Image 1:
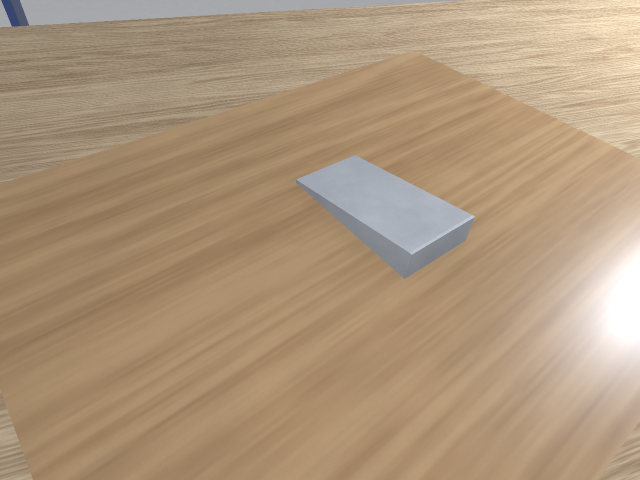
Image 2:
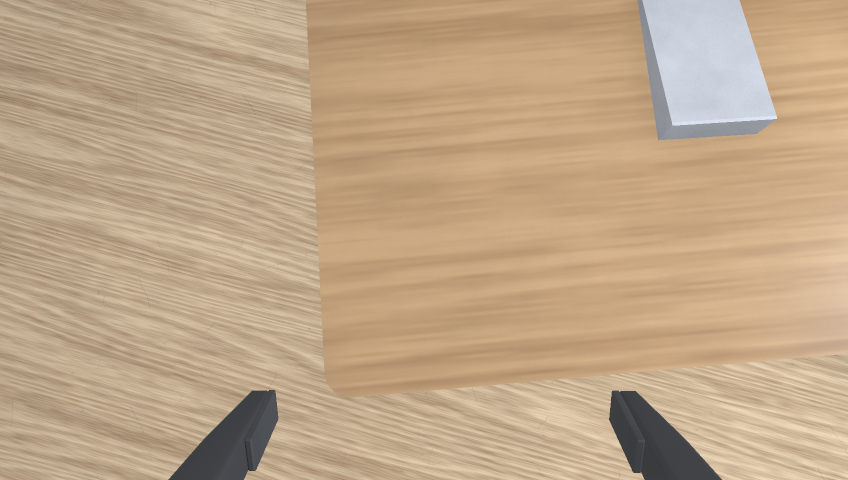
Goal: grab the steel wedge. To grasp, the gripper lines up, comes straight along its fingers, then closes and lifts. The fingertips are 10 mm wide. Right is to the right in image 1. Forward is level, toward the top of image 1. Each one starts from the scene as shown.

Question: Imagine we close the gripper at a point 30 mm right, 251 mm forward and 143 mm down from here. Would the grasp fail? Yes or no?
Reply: No

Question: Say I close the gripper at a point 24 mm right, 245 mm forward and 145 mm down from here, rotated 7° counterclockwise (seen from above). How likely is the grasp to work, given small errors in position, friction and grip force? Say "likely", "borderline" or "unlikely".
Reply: likely

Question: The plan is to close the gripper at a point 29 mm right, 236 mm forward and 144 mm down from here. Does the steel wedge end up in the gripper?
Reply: Yes.

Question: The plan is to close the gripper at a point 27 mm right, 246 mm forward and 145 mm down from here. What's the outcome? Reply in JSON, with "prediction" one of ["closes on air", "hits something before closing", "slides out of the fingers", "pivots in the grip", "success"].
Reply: {"prediction": "success"}

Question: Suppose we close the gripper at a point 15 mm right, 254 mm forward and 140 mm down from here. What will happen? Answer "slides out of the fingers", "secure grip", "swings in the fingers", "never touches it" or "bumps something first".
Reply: secure grip

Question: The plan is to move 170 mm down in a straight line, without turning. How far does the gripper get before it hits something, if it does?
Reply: About 150 mm
